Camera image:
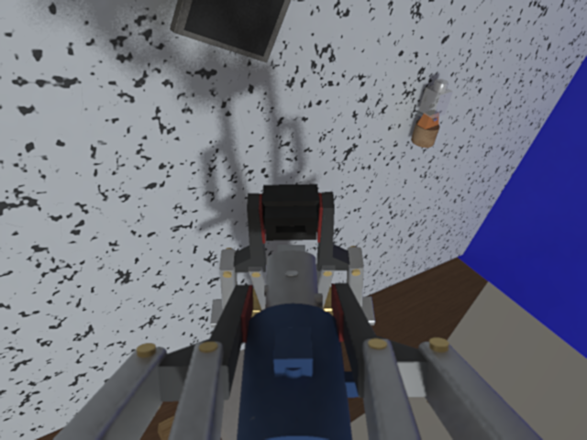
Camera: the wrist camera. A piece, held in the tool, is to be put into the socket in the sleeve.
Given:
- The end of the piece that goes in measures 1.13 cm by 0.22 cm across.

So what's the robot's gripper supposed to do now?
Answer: It's lined up and straight, so push it straight in.
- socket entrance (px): x=291, y=229
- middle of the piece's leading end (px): x=291, y=246
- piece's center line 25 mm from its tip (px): x=292, y=293
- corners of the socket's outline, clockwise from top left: x=275, y=226, x=306, y=225, x=306, y=232, x=276, y=233
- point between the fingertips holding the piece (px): x=292, y=295
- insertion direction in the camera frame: [-0.01, -0.63, 0.77]
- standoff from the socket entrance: 10.7 mm
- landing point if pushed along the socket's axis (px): x=291, y=229
